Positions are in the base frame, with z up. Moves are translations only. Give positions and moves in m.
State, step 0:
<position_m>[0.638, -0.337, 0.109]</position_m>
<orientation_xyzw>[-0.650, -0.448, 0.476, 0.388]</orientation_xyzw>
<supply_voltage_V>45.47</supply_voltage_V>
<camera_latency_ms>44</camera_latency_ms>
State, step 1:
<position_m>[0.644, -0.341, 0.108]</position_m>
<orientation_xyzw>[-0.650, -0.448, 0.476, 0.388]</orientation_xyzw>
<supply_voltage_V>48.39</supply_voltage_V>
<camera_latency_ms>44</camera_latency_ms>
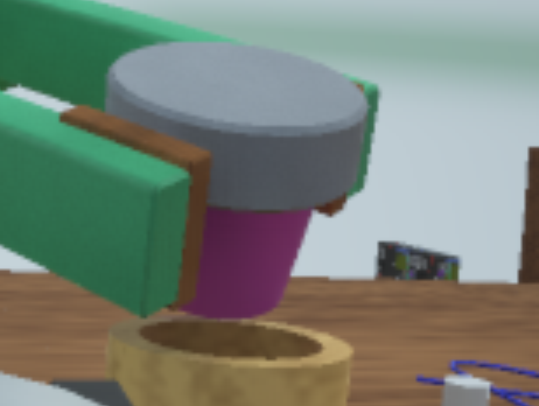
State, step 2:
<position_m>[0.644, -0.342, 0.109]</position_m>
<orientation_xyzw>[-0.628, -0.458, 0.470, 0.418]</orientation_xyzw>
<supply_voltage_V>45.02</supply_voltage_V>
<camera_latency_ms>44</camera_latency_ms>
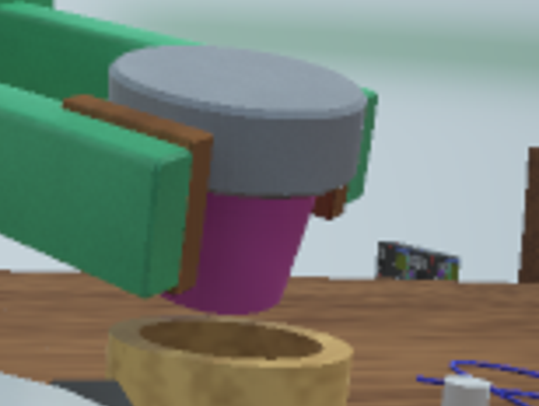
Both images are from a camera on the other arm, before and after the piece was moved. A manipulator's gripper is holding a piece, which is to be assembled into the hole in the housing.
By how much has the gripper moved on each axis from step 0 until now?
[0.006, -0.005, 0.000]
